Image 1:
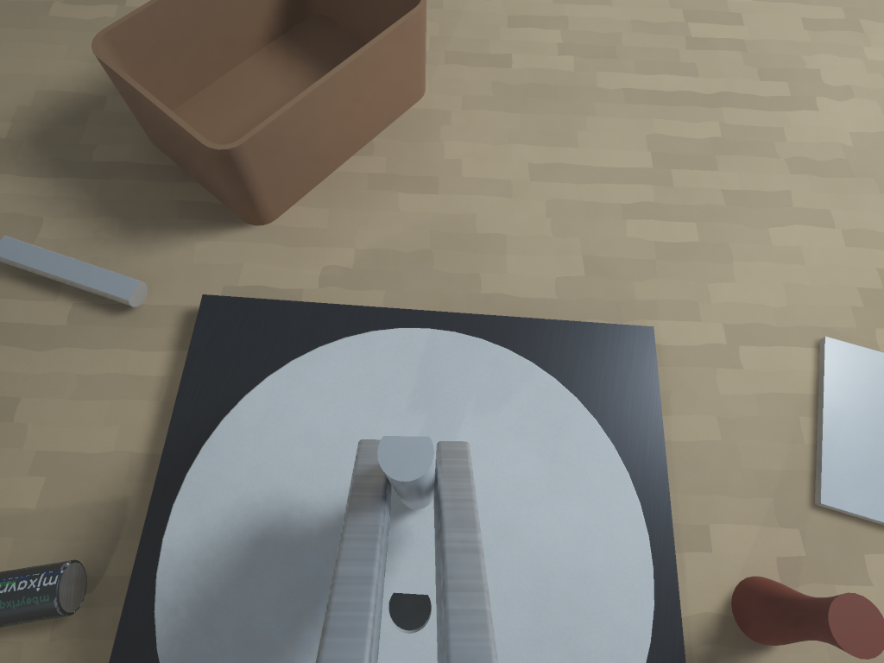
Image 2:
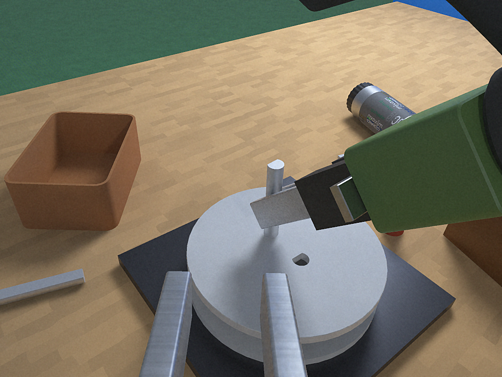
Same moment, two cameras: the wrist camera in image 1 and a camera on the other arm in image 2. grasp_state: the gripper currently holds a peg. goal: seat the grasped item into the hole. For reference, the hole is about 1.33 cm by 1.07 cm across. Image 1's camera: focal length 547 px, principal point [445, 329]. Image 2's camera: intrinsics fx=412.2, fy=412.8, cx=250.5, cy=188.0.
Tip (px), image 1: [417, 490]
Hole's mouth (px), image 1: [409, 608]
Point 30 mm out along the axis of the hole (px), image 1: [407, 619]
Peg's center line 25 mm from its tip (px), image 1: [414, 480]
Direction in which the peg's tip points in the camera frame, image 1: [-0.01, 0.39, 0.92]
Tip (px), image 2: [270, 232]
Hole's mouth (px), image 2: [300, 259]
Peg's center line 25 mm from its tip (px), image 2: [272, 209]
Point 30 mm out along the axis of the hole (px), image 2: [305, 230]
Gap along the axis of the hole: 0.3 mm
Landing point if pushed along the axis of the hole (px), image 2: [270, 232]
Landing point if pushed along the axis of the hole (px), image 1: [417, 490]
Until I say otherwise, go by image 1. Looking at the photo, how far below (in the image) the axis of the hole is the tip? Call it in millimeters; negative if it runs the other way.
-34.5
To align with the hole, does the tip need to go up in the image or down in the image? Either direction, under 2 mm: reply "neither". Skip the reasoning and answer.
Down
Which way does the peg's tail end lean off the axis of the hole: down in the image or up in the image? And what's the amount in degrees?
0 degrees
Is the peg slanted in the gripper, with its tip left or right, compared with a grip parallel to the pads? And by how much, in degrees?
3 degrees right
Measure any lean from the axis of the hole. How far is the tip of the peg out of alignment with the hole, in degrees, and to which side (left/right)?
2 degrees, right
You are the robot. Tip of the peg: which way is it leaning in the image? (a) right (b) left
a
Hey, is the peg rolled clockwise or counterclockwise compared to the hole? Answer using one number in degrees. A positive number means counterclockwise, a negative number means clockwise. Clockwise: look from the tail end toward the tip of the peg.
3
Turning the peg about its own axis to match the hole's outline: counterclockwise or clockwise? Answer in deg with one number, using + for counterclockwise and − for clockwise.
-3
